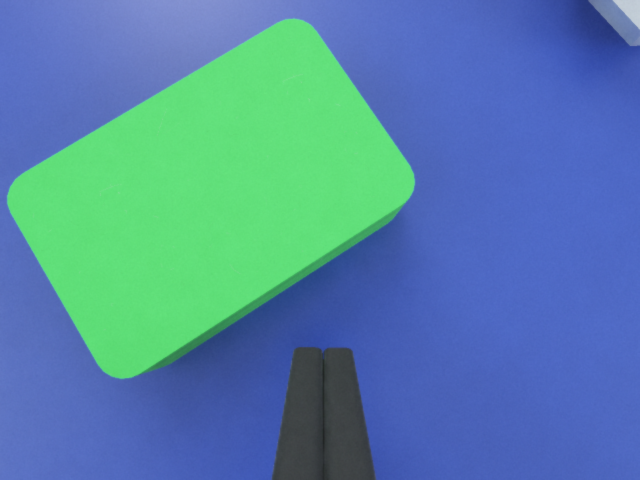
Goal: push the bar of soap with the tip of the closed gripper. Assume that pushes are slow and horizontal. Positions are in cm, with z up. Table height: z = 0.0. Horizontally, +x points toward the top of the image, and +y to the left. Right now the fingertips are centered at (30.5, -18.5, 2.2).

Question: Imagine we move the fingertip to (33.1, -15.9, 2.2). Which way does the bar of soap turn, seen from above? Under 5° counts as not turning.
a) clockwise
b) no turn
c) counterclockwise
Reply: a

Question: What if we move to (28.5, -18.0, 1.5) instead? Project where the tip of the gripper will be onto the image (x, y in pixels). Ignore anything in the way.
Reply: (301, 446)

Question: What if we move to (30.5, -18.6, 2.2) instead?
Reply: (325, 367)

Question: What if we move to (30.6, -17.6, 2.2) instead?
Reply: (285, 364)

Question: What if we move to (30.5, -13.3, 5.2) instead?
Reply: (44, 383)

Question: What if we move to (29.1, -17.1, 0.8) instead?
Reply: (267, 417)
